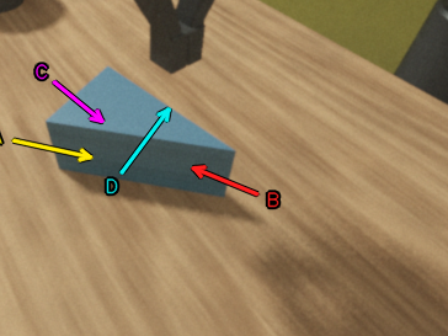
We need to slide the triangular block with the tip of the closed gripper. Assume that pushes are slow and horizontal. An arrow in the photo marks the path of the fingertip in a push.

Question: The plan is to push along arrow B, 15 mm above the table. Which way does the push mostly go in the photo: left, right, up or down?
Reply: left

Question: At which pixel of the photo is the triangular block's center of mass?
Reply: (128, 134)

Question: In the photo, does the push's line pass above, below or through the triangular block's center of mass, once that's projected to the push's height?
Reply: Through it

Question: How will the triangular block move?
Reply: It slides along with almost no turn.
